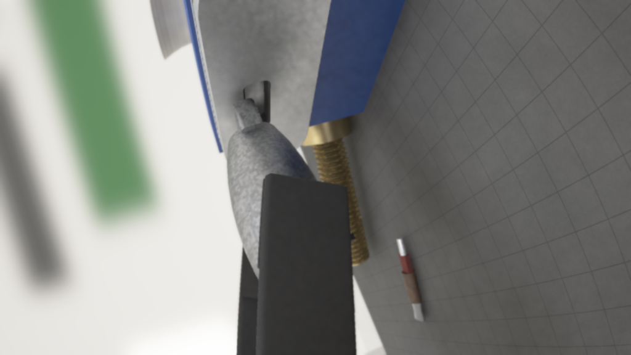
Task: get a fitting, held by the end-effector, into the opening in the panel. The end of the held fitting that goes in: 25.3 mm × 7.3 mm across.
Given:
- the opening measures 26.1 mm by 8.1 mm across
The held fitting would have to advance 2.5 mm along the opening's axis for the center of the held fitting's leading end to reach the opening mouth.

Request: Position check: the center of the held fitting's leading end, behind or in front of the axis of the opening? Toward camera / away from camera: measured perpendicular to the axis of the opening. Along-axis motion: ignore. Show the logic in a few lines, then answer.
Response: Tip at [245, 120], opening at [257, 107]
Gap along the axis ≈ 2.5 mm
Pushed straight in, it lands at [243, 115]
Its miss has a component of 2.2 px away from the viewer
Scale that way ≈ 1.58 px/mm
Offset = 2.2 / 1.58 = 1.4 mm
Final answer: behind
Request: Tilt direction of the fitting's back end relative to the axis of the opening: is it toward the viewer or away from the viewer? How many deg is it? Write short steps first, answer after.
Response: Tip at [245, 120]
20 mm back along its center line: [263, 167]
If it were straight, that would be at [263, 168]
The difference has a component of 0.3 px toward the viewer
At about 1.31 px/mm, that's 0.3 / 1.31 = 0.2 mm
Its back end leans asin(0.2 / 20) = 1° that way, so its tip points away from the viewer
Final answer: toward, 1 degree
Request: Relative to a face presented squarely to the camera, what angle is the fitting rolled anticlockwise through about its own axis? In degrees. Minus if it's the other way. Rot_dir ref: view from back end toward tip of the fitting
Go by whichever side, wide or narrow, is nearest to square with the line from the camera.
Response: -6
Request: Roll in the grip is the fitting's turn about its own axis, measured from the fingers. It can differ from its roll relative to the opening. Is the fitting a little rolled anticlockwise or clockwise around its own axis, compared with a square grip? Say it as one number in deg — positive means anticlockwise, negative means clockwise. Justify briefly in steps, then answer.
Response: Across its tip, its midline runs from [236, 123] to [255, 117]
Square in the fingers, that would run from [236, 121] to [254, 119]
So it's rolled about 16° anticlockwise
Final answer: +16
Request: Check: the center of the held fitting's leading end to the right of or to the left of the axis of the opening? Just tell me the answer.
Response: left
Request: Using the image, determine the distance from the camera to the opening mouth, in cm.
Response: 12.8 cm
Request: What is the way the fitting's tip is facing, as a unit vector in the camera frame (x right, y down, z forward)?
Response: [-0.38, -0.85, 0.37]
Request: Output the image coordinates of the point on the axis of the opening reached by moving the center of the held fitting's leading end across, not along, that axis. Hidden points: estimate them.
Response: [259, 112]
